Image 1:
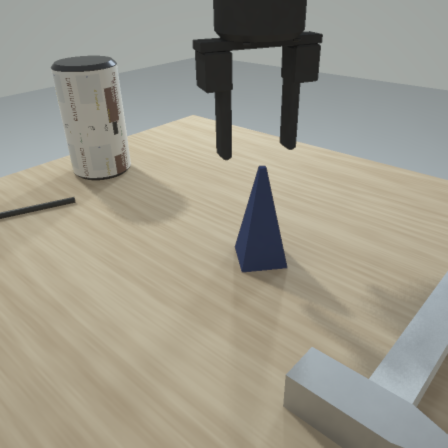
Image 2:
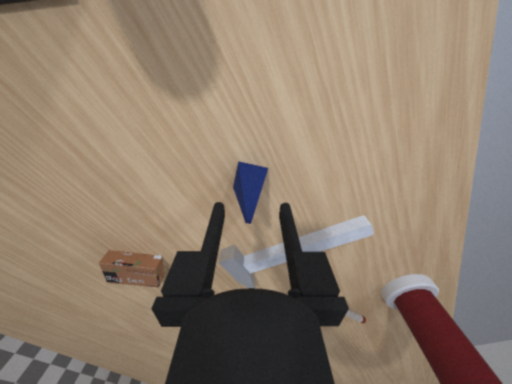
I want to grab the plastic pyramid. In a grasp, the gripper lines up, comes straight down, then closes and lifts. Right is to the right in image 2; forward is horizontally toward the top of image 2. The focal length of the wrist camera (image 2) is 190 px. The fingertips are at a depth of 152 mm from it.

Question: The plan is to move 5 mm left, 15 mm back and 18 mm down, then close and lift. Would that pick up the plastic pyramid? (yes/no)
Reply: yes
